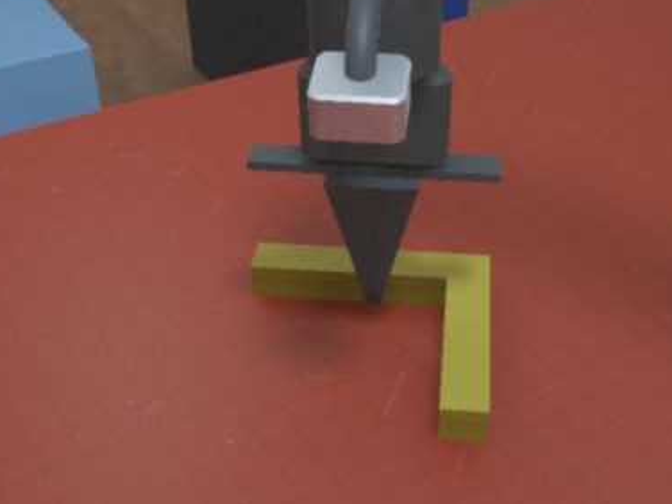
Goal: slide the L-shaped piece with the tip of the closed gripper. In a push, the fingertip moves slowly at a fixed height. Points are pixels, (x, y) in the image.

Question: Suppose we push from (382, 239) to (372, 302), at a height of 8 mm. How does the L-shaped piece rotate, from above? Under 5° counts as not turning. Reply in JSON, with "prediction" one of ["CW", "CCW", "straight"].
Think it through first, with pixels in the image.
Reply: In the image, it goes mostly down.
The center of mass is at (410, 308).
The push's line passes left of the center of mass.
Pushing down, left of the center of mass, turns it counterclockwise.
Answer: {"prediction": "CCW"}
